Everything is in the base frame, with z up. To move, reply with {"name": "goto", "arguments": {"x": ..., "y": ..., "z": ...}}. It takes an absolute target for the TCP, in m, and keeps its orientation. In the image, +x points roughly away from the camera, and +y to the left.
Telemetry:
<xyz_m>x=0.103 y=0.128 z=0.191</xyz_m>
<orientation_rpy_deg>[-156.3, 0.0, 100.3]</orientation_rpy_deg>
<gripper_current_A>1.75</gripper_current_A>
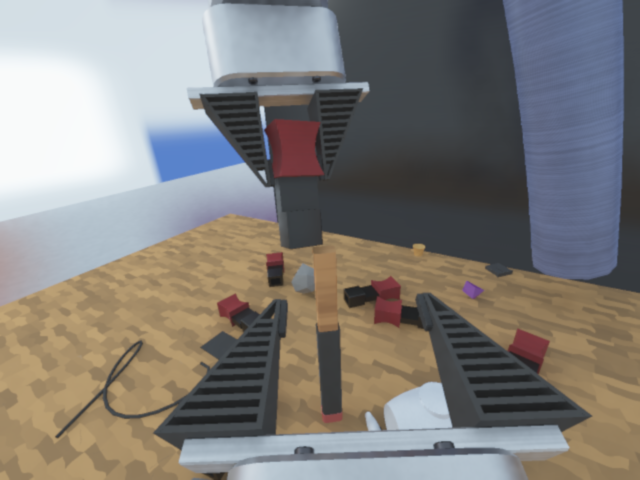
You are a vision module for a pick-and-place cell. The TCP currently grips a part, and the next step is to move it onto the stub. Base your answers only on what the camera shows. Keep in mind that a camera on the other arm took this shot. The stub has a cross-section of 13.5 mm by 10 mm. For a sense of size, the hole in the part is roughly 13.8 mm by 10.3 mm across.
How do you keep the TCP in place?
{"name": "goto", "arguments": {"x": 0.103, "y": 0.128, "z": 0.191}}
